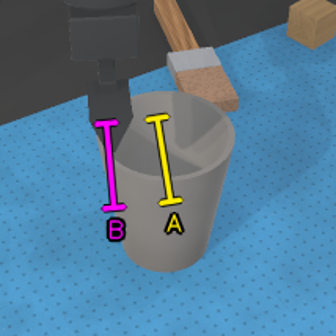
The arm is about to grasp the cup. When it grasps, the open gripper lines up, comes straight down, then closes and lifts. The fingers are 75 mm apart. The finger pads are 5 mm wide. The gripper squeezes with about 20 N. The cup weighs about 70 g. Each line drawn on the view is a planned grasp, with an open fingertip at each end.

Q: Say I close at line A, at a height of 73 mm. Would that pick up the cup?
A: No.
